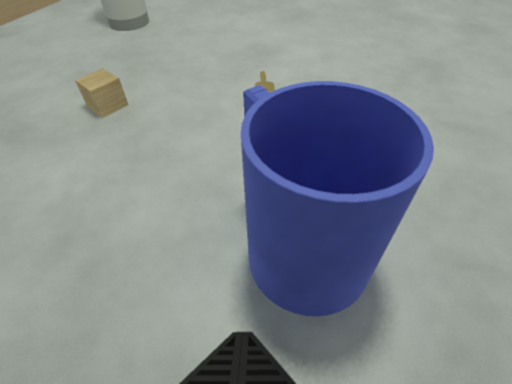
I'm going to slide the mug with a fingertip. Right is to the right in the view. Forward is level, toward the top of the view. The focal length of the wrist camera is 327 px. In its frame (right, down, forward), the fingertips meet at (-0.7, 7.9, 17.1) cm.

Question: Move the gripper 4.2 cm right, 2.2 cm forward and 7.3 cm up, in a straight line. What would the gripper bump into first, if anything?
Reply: The mug

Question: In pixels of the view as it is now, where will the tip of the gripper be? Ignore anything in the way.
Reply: (340, 226)

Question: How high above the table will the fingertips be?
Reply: 8.3 cm

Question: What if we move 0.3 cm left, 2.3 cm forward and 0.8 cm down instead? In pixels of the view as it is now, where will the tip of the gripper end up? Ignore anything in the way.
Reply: (239, 306)

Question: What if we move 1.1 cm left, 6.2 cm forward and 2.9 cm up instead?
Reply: (224, 214)
